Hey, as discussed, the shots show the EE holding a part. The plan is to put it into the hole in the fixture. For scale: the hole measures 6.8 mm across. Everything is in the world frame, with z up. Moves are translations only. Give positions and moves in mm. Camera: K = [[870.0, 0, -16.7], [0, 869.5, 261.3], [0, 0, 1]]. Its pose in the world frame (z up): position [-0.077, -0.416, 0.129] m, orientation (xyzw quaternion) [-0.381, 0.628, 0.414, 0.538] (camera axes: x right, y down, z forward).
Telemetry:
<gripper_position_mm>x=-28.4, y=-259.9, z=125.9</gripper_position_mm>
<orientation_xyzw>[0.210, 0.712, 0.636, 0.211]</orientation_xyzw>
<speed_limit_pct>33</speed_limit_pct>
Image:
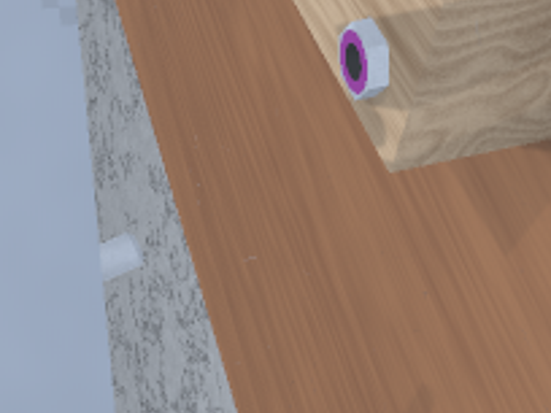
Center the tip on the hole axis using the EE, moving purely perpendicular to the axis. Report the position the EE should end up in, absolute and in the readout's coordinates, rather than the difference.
x=-5.2, y=-266.4, z=128.0

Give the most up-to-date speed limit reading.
33%
